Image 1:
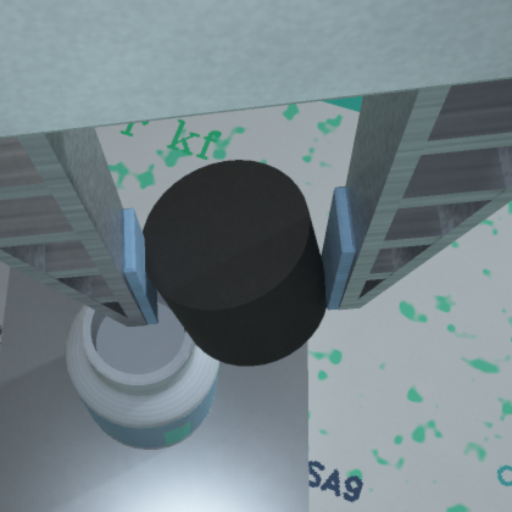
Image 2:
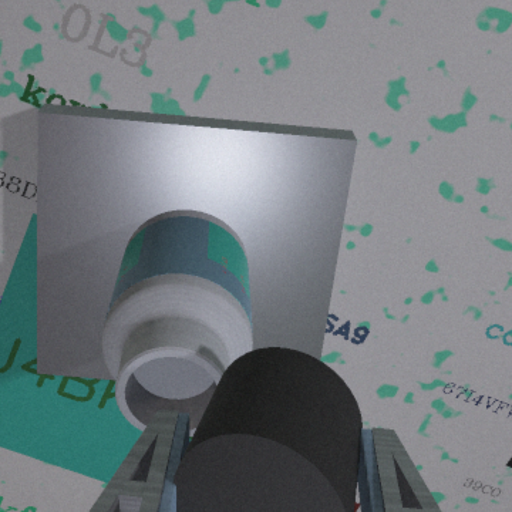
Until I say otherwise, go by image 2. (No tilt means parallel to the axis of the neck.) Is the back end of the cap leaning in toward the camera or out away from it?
toward

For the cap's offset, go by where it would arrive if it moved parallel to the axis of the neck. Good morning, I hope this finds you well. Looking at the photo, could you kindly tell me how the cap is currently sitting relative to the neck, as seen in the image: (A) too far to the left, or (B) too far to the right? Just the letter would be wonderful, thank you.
B

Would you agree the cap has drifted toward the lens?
Yes

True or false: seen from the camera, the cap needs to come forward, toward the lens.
False

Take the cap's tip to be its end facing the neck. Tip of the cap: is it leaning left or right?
Right.

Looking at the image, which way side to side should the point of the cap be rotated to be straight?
Left

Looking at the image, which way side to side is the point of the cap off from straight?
Right
